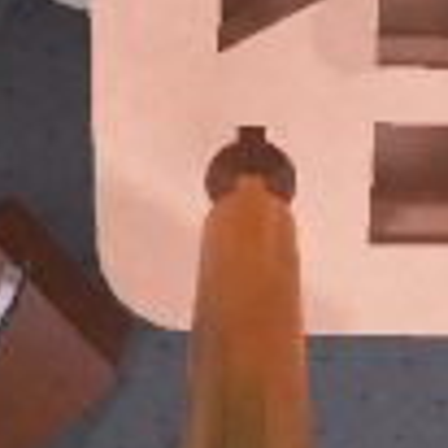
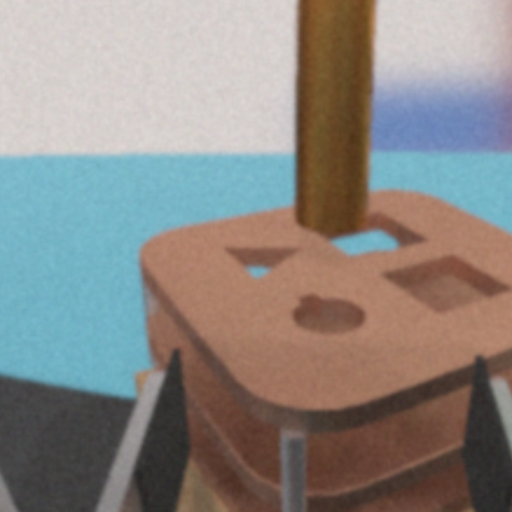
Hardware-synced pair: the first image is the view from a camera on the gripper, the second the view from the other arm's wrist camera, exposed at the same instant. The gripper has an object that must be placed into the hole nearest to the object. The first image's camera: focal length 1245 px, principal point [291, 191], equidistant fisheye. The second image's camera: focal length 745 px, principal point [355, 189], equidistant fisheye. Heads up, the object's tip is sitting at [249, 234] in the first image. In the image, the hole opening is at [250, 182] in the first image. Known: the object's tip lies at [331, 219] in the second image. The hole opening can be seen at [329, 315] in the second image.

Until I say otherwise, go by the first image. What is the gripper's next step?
It's lined up and straight, so push it straight in.
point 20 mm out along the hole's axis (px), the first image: [250, 225]
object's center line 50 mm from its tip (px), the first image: [246, 389]
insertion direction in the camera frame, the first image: [-0.02, -0.37, 0.93]
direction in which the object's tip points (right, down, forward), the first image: [-0.02, -0.37, 0.93]
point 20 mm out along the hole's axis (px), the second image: [330, 234]
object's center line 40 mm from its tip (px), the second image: [335, 32]
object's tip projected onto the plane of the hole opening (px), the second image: [329, 315]
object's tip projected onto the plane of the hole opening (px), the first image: [250, 182]
